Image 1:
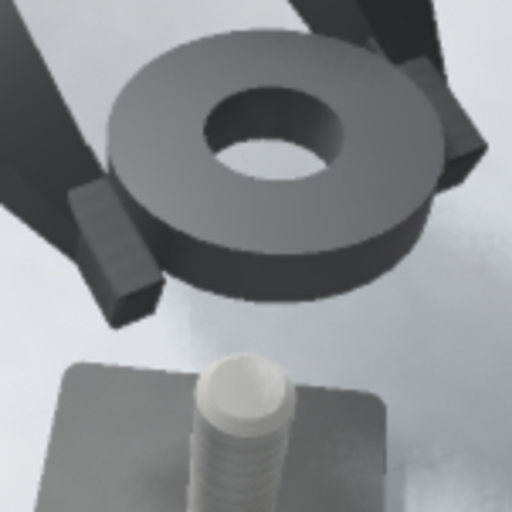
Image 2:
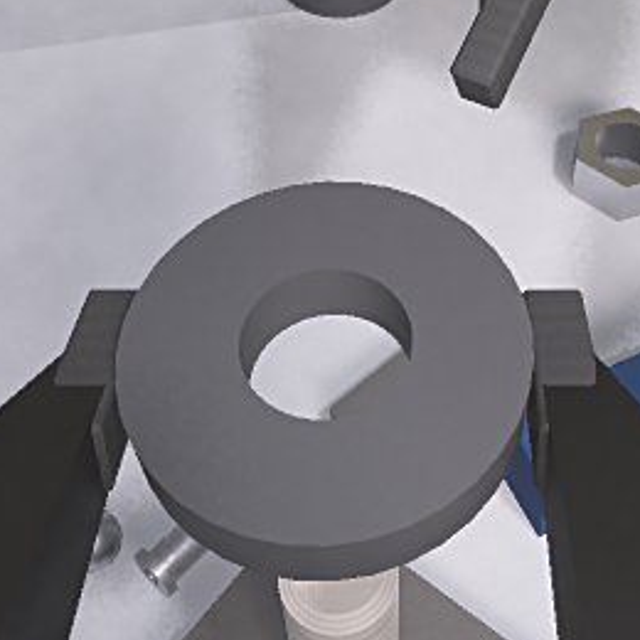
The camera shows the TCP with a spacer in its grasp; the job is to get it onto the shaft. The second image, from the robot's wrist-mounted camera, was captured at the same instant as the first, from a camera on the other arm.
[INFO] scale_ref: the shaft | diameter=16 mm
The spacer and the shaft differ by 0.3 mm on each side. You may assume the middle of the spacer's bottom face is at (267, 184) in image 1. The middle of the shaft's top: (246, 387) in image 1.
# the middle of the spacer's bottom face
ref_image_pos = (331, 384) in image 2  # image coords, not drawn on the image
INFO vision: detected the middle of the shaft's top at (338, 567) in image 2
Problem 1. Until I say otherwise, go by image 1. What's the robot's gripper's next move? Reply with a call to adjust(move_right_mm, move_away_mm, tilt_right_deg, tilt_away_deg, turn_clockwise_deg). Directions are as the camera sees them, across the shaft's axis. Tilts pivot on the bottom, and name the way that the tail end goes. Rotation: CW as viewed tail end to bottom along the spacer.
adjust(0.7, 0.6, 0, -2, 0)
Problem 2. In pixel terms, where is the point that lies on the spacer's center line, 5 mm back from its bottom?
(271, 153)
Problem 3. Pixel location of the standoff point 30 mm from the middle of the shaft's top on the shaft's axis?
(263, 261)
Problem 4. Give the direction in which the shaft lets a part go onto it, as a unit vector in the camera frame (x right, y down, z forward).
[0.02, 0.56, 0.83]
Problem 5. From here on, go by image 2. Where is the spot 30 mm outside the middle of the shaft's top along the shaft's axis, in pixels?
(328, 456)
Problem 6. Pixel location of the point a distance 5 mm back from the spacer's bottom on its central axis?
(328, 358)
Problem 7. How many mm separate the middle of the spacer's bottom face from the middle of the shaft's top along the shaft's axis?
44.8 mm
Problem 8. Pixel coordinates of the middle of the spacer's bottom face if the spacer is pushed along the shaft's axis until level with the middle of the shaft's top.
(345, 567)
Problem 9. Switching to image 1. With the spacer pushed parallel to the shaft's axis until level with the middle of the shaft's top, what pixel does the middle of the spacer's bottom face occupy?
(241, 389)
